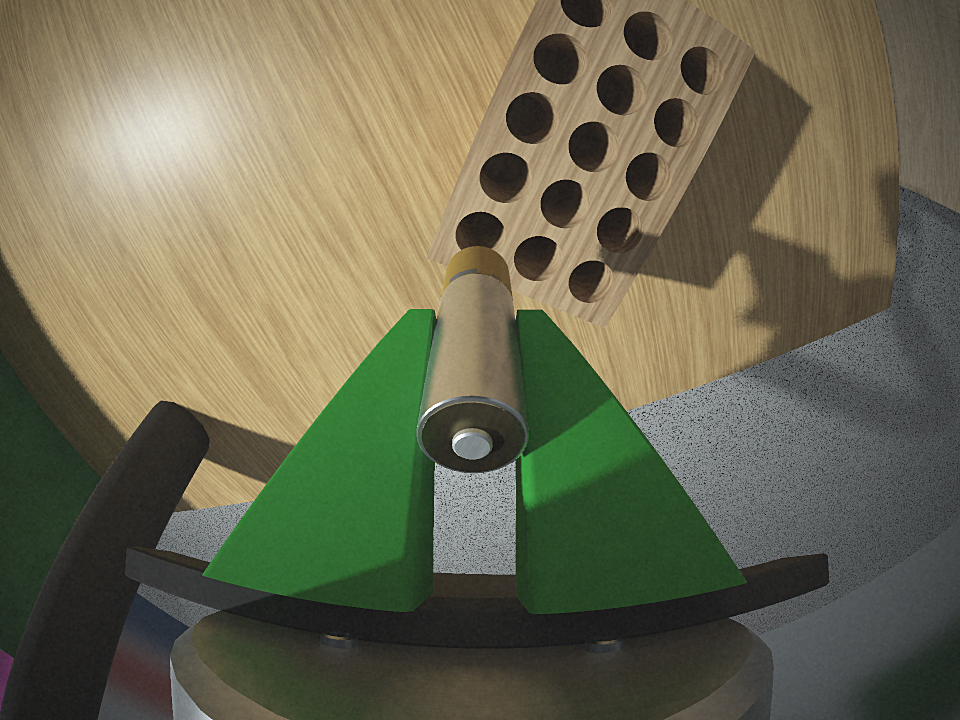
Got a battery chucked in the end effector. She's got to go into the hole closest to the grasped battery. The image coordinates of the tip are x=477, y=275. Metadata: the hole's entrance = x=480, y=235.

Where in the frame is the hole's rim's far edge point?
x=479, y=258

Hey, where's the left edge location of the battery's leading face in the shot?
x=446, y=273

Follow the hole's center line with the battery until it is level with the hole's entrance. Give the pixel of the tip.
x=480, y=230

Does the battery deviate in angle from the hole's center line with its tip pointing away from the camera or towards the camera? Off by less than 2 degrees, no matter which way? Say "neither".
neither

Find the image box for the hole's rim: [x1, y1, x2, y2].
[455, 211, 505, 258]

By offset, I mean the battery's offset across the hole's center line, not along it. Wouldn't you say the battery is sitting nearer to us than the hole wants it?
Yes

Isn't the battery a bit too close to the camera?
Yes

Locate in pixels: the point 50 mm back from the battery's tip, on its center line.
x=472, y=440
